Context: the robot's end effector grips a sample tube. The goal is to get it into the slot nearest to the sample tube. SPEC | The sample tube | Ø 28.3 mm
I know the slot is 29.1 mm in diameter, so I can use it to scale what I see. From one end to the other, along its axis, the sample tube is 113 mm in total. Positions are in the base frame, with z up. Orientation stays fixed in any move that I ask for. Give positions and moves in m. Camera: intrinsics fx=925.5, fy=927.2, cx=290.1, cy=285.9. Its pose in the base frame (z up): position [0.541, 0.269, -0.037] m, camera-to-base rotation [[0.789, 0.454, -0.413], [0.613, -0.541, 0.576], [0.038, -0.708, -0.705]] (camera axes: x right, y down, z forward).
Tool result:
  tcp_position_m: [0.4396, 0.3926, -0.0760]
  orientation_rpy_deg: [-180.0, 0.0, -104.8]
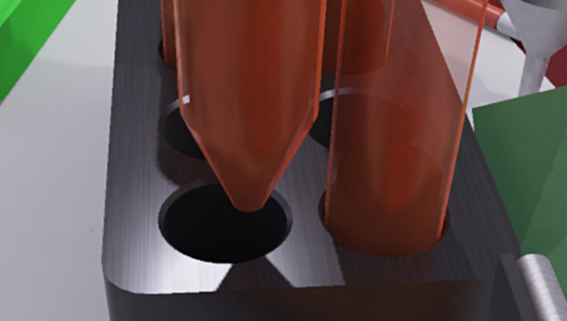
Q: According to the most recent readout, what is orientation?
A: [-180.0, 0.0, -104.8]
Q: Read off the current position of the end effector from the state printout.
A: [0.4396, 0.3926, -0.0760]
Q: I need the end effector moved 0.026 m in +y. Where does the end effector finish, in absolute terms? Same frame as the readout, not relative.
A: [0.4396, 0.4186, -0.0760]
